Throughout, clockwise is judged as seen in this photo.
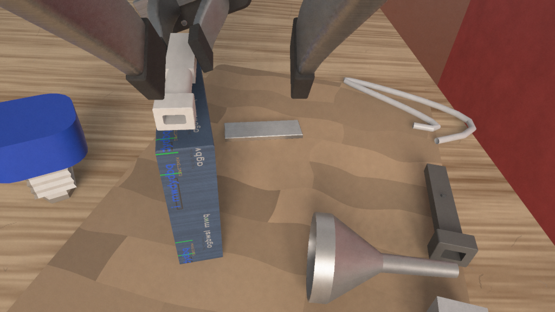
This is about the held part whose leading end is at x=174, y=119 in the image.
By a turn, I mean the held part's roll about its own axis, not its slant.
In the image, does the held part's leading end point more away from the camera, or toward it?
Toward
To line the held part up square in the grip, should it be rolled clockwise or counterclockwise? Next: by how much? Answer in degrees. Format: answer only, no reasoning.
Counterclockwise, 20°
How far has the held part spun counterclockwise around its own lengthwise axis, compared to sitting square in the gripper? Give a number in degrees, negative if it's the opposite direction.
-20
